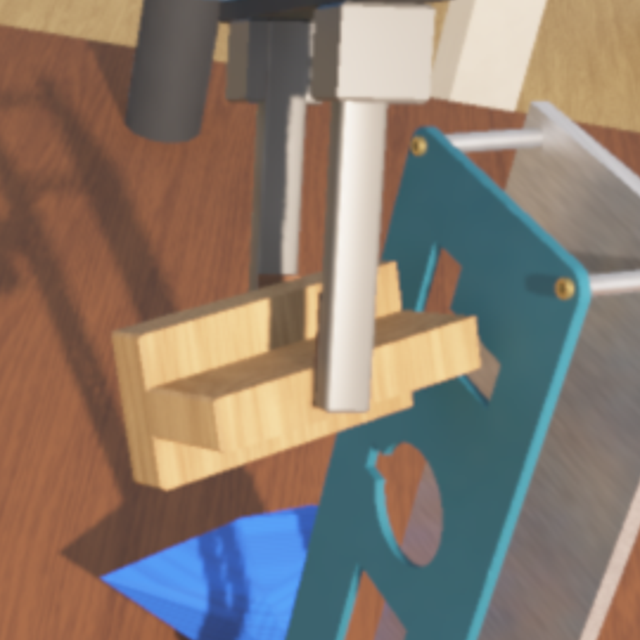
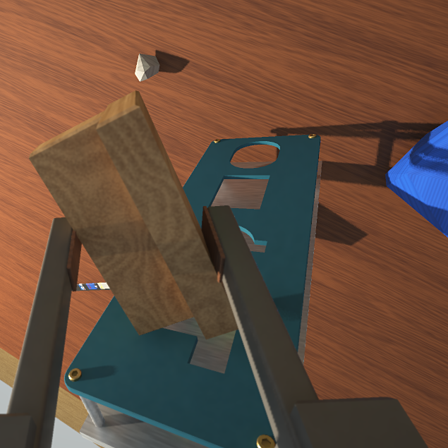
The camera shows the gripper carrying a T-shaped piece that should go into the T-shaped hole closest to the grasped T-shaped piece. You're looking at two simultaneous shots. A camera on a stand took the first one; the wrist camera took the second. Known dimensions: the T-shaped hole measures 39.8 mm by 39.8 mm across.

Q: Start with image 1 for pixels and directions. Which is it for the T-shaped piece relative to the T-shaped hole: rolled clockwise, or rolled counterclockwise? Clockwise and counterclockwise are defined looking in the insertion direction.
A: Counterclockwise

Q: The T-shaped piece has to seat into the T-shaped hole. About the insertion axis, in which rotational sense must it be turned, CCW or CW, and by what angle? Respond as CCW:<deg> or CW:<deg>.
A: CW:27

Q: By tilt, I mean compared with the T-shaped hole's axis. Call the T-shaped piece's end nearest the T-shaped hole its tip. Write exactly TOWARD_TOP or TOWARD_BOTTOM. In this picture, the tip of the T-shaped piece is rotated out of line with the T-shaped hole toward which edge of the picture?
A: TOWARD_TOP

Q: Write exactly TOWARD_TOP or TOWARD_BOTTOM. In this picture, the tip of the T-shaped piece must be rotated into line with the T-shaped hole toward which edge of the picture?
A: TOWARD_BOTTOM

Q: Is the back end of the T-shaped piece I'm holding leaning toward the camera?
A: Yes.

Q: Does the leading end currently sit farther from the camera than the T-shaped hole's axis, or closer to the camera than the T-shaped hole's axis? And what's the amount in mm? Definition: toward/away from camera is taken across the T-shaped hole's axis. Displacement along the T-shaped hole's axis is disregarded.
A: 1.8 mm closer

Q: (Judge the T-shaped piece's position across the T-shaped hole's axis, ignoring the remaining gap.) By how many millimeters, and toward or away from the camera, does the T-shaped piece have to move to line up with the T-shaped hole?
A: 1.8 mm away from the camera.

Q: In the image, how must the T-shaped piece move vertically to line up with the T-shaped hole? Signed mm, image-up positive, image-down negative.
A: -3.0 mm

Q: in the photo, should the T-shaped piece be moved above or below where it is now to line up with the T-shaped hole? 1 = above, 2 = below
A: 2
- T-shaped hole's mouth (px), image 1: (454, 343)
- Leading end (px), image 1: (424, 335)
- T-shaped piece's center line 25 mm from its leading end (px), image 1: (352, 358)
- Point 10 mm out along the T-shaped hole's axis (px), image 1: (420, 347)
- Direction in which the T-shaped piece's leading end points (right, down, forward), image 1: [0.84, -0.24, 0.48]
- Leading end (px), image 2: (183, 310)
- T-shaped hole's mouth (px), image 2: (188, 319)
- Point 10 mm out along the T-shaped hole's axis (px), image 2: (184, 303)
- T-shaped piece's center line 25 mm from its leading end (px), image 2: (158, 263)
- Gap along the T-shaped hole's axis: 9.6 mm
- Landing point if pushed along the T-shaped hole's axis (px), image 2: (186, 326)
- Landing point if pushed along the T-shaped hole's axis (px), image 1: (456, 331)
